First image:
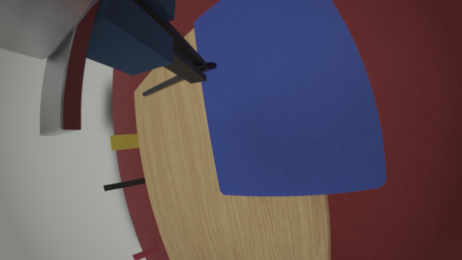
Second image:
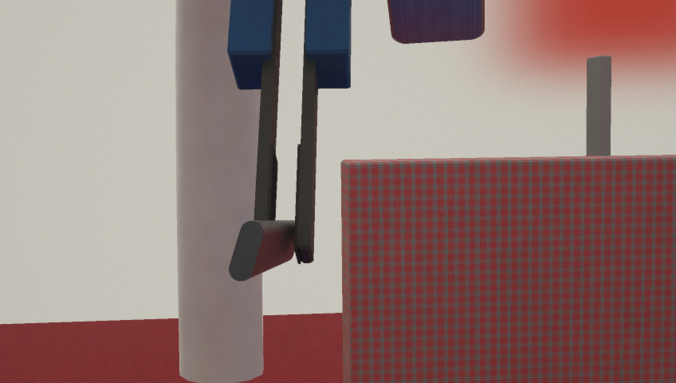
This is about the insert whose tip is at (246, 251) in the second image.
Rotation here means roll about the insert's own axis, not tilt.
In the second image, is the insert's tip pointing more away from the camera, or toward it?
toward
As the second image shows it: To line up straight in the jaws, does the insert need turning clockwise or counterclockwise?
counterclockwise
